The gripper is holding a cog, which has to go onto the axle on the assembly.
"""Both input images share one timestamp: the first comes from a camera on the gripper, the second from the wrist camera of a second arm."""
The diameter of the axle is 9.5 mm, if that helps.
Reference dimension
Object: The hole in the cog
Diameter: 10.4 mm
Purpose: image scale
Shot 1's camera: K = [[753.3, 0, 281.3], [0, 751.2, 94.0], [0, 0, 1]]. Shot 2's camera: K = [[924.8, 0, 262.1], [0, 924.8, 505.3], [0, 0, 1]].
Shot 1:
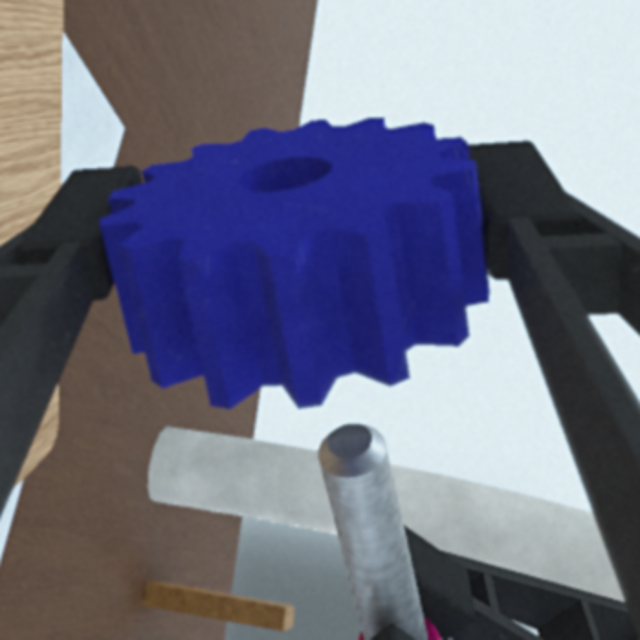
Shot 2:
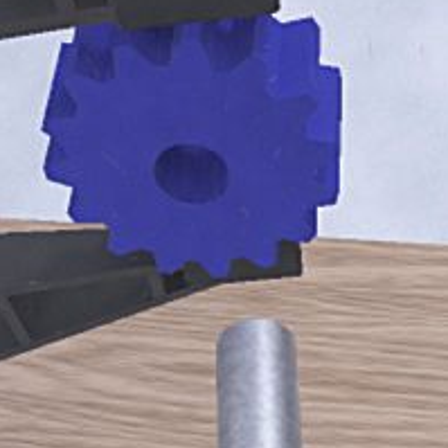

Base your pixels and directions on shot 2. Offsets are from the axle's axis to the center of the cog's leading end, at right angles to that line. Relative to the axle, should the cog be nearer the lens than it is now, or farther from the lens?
Nearer
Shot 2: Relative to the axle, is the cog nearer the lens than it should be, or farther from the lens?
Farther
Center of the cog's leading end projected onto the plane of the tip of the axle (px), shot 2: (190,340)
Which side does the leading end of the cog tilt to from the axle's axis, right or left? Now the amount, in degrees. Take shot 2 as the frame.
Left, 5.1 degrees
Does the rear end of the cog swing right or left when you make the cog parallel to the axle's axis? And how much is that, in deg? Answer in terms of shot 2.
Left, 5.1 degrees
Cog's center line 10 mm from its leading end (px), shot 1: (292,213)
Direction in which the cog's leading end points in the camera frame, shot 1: [0.17, 0.96, 0.23]
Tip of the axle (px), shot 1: (349,440)
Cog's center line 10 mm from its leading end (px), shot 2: (198,123)
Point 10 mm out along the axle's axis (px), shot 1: (335,381)
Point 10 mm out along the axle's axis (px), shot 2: (253,273)
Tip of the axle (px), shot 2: (255,335)
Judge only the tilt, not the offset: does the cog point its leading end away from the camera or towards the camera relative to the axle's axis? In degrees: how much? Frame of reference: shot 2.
Away, 2.6 degrees
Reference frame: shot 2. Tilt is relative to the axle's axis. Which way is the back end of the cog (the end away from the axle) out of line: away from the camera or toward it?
Toward it
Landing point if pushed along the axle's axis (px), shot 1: (353,487)
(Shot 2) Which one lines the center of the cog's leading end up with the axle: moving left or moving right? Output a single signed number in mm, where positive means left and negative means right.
-8
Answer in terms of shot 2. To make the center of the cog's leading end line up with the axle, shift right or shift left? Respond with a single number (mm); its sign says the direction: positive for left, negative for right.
-8
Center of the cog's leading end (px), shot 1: (307,294)
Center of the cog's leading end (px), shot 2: (191,174)
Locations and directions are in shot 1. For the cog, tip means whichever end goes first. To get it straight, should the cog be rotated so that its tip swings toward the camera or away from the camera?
Away from the camera
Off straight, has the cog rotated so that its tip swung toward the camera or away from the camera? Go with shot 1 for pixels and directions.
Toward the camera
